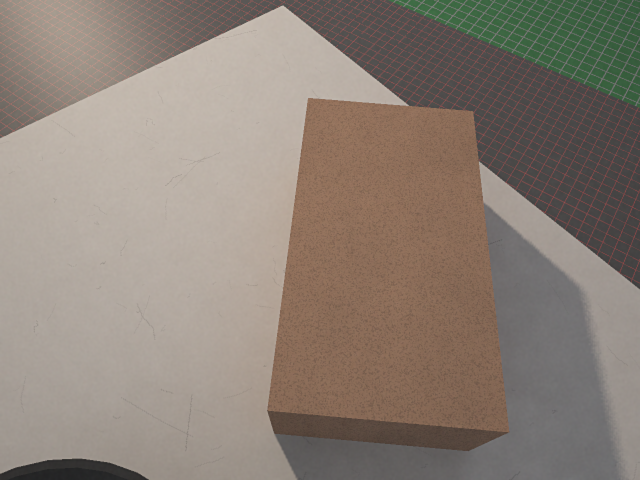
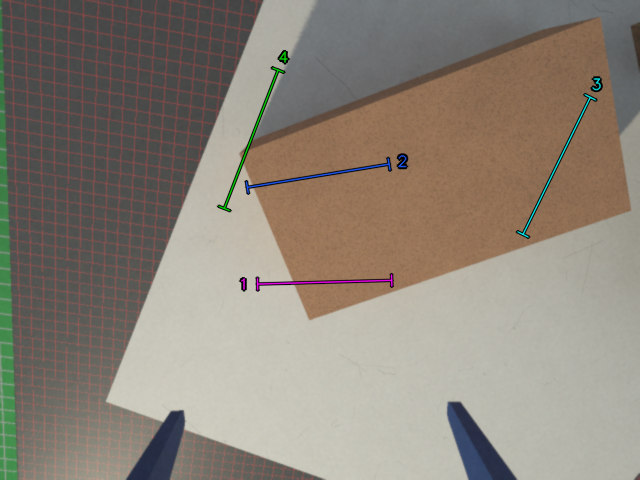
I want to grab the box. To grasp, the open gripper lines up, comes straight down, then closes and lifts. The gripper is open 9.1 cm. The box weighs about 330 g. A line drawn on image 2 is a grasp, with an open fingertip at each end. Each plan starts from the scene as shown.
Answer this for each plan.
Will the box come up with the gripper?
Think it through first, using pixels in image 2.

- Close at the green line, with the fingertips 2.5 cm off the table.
Open fingertips: [224, 208] and [278, 70]
Way in: clear.
The fingers overlap it by 3.6 cm from their tips.
They meet a corner or a slope.
That's too steep for friction to hold.
Answer: No.

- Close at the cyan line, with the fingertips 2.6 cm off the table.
Open fingertips: [523, 234] and [590, 97]
Way in: clear.
The fingers overlap it by 3.5 cm from their tips.
They meet a corner or a slope.
That's too steep for friction to hold.
Answer: No.
